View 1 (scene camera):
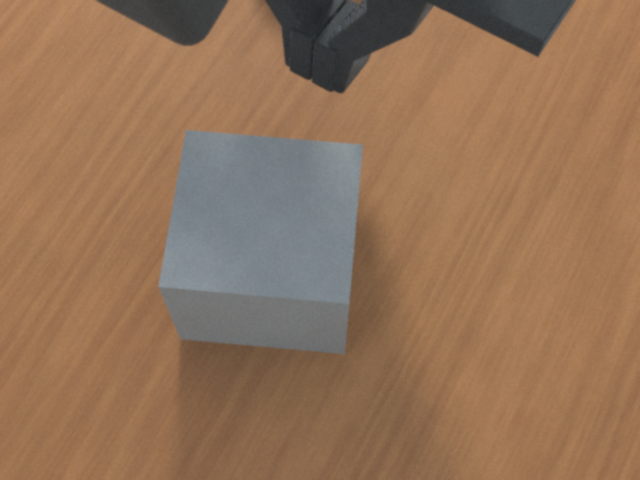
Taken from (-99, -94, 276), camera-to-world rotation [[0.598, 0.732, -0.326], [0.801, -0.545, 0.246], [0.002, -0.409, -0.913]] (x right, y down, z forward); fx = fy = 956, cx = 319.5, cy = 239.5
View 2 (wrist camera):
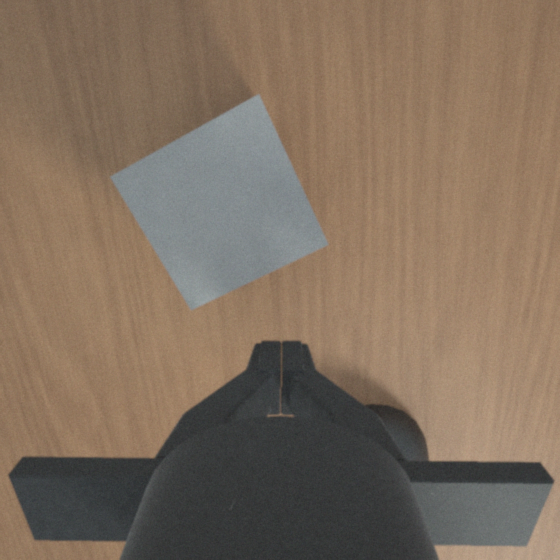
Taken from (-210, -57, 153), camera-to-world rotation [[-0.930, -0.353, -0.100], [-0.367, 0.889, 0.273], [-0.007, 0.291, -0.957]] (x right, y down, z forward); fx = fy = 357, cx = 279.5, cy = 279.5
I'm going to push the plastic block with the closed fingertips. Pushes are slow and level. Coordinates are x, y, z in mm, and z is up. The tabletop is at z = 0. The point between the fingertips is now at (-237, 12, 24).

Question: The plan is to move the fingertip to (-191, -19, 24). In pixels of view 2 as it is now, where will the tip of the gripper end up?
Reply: (196, 250)

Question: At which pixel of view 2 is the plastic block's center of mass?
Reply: (231, 205)

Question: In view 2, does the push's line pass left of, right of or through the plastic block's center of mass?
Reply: Left of it

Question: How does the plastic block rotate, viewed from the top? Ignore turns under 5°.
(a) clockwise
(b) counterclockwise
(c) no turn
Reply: a
